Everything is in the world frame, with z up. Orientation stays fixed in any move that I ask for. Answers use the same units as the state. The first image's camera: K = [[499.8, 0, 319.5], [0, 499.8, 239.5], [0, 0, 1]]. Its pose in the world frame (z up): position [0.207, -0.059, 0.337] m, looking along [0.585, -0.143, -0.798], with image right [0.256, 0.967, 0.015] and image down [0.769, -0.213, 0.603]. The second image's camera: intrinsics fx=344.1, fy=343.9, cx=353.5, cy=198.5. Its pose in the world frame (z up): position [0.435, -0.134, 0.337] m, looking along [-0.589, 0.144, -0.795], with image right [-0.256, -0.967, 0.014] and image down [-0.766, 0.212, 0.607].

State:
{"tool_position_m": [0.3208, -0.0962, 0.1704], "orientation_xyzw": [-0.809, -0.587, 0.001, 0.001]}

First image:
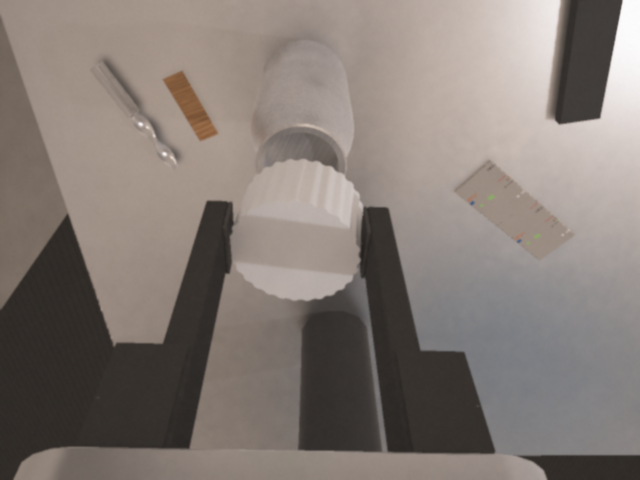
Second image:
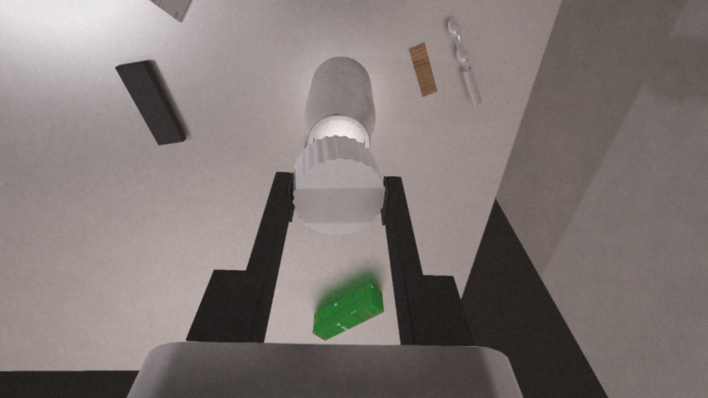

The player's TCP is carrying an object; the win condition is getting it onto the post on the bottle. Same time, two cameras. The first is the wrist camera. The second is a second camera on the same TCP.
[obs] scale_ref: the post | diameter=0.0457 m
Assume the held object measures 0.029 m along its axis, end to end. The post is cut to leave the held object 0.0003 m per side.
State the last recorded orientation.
[-0.809, -0.587, 0.001, 0.001]
